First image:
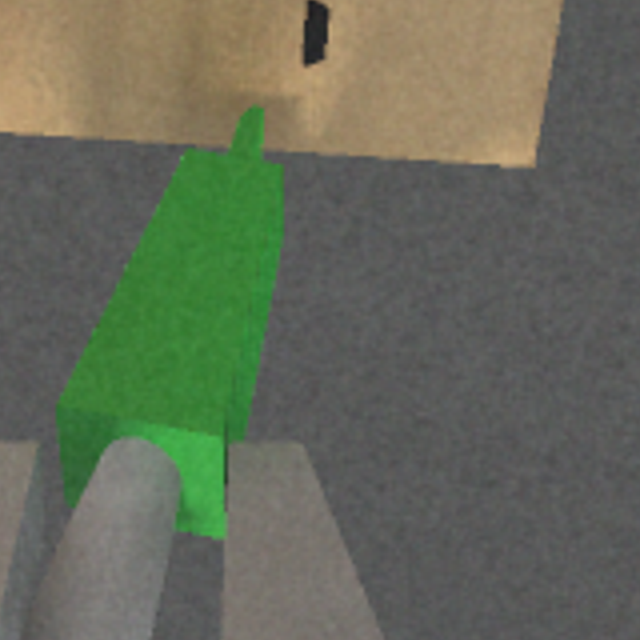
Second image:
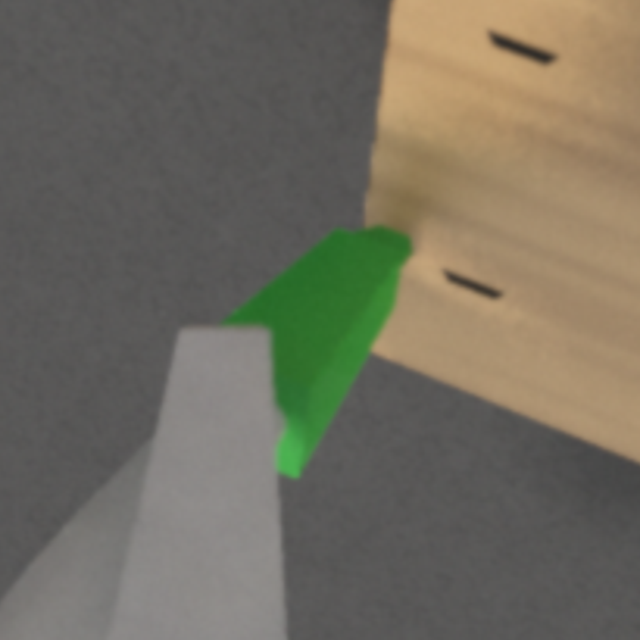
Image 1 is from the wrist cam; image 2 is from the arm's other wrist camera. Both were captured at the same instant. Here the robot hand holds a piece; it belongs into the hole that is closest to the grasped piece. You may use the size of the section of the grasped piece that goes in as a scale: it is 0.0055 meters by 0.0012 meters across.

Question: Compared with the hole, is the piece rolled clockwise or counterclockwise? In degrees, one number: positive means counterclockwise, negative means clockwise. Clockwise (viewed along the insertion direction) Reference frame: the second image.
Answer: 3
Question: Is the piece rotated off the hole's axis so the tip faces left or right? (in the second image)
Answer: Right
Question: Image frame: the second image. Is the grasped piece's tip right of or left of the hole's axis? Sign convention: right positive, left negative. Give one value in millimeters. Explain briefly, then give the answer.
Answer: Tip at [395, 232], hole at [472, 285]
Gap along the axis ≈ 0.3 mm
Pushed straight in, it lands at [396, 230]
Its miss has a component of 93.4 px left
Scale that way ≈ 11.86 px/mm
Offset = 93.4 / 11.86 = 7.9 mm
Answer: -7.9
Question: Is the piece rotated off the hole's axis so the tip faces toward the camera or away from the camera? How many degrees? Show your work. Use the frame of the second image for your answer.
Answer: If it were straight, the piece would be seen about 50° from end-on
It's seen about 40° from end-on
Its back end leans 50 - 40 = 10° toward the camera, so its tip points away from the camera
Answer: 10 degrees away
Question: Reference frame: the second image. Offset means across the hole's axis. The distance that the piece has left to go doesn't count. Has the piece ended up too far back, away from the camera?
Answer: No
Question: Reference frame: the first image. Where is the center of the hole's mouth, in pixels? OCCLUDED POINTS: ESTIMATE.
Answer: [315, 33]
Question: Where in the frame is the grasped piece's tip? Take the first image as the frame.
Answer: [259, 120]
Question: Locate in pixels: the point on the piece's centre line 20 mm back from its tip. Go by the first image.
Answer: [172, 381]
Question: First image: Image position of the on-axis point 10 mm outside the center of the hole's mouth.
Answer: [311, 155]
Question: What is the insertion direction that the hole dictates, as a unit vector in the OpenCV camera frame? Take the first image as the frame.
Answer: [0.04, -0.63, 0.77]
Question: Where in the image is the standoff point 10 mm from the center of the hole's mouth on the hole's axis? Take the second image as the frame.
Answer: [426, 369]
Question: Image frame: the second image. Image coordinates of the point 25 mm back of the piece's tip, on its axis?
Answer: [255, 402]
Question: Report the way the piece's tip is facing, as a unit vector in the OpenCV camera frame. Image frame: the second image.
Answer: [0.41, -0.50, 0.76]
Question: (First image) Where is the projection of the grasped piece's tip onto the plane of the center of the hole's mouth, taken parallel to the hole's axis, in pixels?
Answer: [259, 117]
